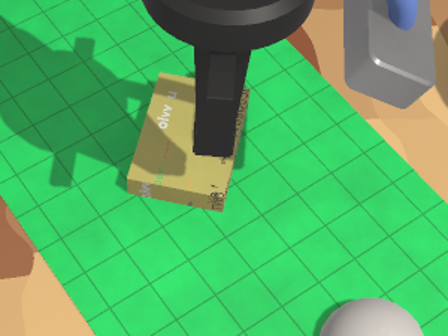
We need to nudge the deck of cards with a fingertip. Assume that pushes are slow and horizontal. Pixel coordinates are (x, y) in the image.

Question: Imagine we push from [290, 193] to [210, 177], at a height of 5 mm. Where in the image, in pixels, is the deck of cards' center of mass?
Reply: [190, 140]

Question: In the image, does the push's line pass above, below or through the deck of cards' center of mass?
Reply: Below it

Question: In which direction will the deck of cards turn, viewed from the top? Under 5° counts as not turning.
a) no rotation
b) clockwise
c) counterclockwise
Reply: b
